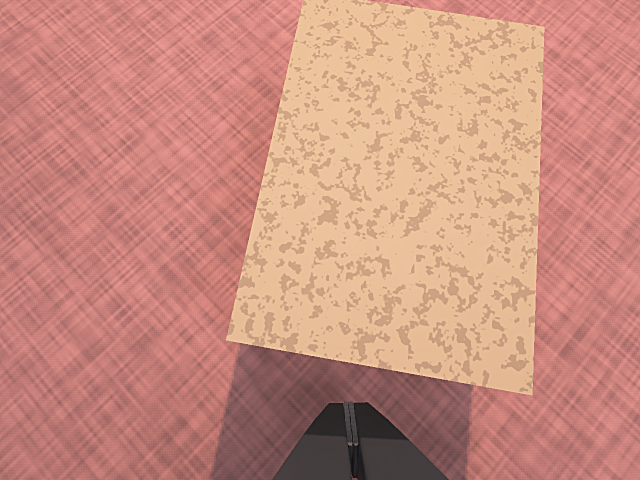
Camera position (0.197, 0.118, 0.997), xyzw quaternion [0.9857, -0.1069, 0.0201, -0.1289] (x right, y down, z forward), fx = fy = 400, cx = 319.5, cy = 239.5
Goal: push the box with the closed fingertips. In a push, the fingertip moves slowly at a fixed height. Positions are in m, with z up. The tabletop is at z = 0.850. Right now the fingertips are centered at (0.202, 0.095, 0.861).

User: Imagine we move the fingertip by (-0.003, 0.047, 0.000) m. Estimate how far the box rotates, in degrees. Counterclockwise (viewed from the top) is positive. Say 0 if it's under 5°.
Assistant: -16

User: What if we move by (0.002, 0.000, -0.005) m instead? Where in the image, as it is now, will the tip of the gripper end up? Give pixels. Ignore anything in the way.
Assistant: (352, 413)

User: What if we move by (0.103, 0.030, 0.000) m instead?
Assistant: (611, 257)
